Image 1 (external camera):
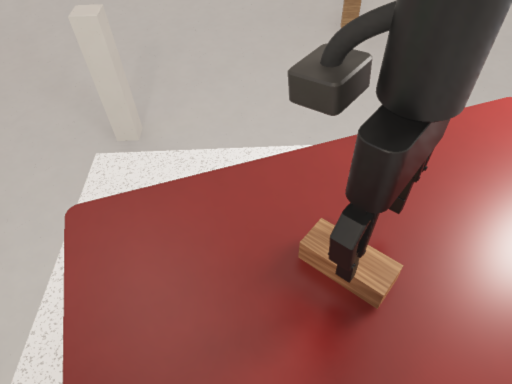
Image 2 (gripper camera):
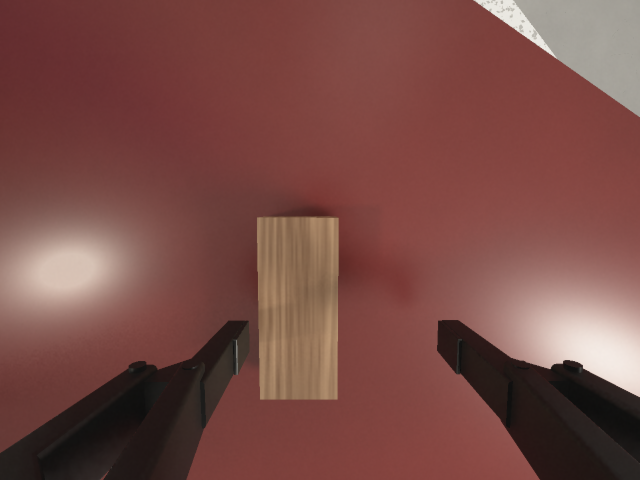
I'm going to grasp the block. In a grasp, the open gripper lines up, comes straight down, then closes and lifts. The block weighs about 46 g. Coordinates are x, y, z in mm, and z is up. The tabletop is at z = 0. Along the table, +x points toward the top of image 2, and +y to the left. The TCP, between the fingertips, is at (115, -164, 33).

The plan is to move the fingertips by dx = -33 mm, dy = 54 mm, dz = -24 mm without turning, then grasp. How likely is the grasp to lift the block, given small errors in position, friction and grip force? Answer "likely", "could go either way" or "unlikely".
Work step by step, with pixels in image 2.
Open fingertips: (156, 380) and (314, 380)
Their height above the table: 9 mm
Way in: a finger hits the block at (314, 399).
Answer: unlikely

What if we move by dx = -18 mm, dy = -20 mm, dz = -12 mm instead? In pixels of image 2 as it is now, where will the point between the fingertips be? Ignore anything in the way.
(383, 362)

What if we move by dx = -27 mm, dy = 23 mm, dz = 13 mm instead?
(288, 414)
